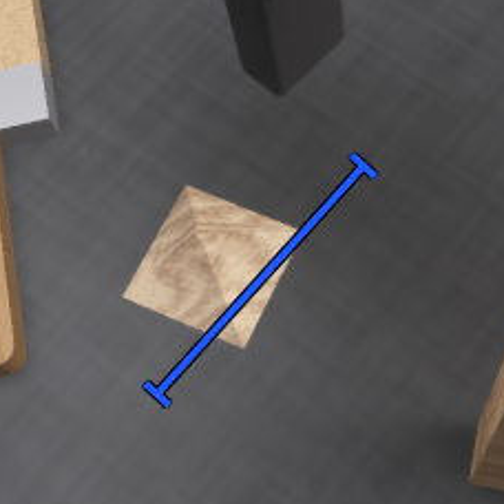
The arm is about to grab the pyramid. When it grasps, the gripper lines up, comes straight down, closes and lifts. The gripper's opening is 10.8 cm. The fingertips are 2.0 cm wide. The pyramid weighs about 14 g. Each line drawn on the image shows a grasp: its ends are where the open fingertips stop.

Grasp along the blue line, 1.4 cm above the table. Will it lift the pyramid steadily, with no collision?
No.
